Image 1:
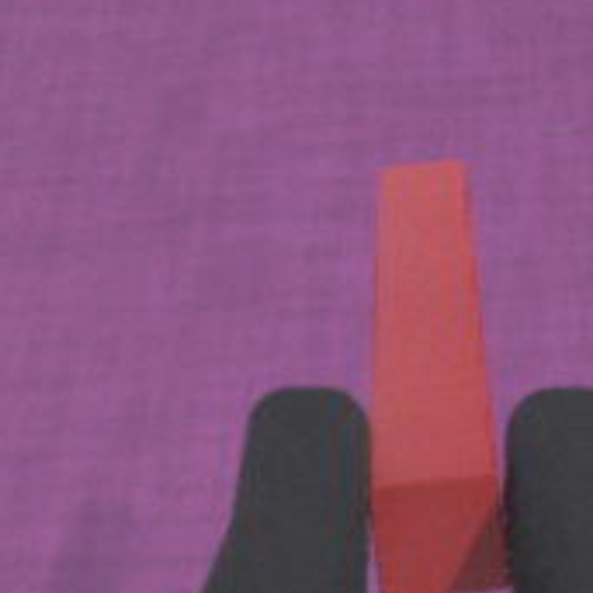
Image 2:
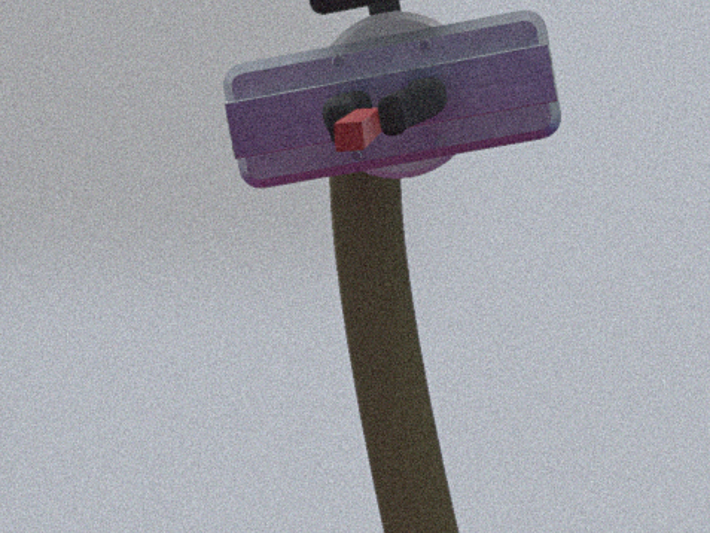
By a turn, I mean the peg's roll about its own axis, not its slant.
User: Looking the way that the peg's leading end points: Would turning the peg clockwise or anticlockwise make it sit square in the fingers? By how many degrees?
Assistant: Clockwise, 7 degrees
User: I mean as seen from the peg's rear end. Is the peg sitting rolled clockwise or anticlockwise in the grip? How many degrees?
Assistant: Anticlockwise, 7 degrees
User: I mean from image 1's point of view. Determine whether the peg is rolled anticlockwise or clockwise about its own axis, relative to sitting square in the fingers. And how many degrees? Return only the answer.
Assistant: Anticlockwise, 7 degrees
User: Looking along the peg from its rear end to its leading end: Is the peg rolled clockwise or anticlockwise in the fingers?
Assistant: Anticlockwise
